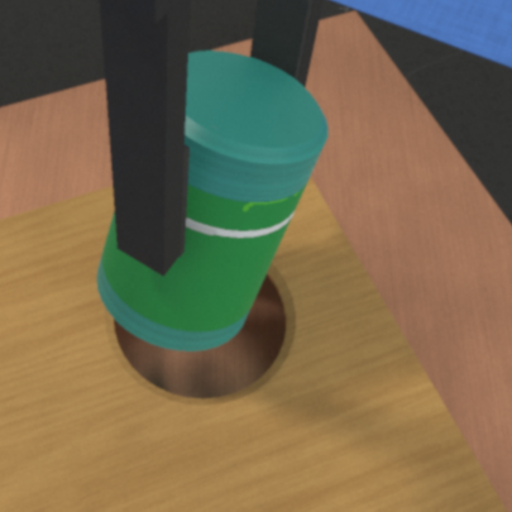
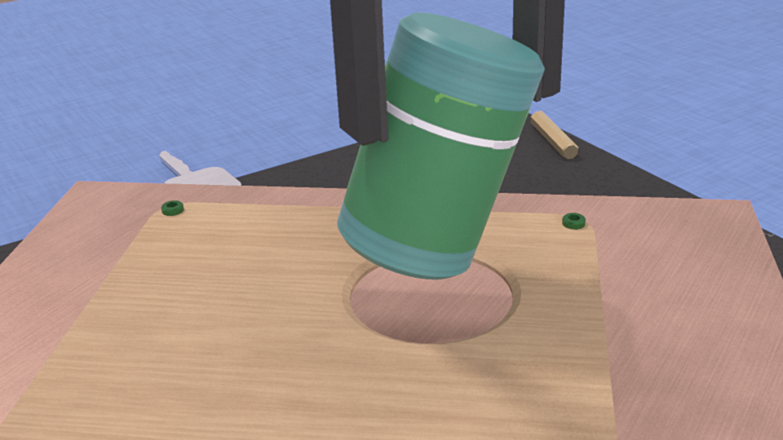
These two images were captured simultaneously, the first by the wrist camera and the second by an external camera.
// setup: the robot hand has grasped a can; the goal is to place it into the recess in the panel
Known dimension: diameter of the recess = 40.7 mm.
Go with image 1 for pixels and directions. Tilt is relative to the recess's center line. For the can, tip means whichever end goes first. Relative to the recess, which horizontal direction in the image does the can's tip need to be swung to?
Right
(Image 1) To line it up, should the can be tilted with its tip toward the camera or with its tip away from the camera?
Tilt it 16° with its tip away from the camera.
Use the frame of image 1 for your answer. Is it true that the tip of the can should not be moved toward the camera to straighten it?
Yes
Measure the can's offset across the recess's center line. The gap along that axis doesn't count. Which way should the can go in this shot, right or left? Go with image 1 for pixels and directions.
It should go right.
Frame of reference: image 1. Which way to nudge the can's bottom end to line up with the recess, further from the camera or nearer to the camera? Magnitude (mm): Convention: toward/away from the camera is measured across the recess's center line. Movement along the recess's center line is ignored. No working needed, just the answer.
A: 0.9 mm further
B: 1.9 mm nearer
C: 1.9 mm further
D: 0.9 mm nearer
C
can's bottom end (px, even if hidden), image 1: (170,295)
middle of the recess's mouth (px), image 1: (200,312)
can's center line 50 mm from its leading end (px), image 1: (236,116)
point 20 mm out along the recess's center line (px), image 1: (203,270)
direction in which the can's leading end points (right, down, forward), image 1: [-0.24, 0.77, 0.59]
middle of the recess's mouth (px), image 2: (430,290)
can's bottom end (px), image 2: (401,248)
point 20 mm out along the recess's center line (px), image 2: (429,220)
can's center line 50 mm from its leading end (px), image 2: (468,55)
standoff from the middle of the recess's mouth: 11.3 mm
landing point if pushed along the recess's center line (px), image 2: (403,286)
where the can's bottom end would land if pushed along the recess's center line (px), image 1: (170,318)
